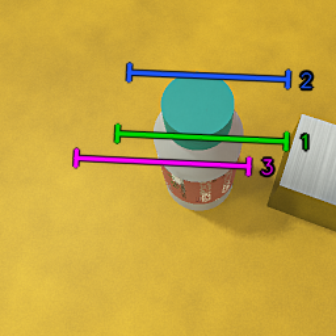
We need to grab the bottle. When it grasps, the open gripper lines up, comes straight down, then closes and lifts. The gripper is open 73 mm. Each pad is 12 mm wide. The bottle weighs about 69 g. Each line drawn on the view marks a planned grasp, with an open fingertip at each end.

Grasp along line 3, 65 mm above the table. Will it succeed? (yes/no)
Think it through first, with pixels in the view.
Open fingertips: (76, 157) and (248, 166)
Way in: clear.
The fingers overlap it by 24 mm from their tips.
They meet a corner or a slope.
That's too steep for friction to hold.
Answer: no
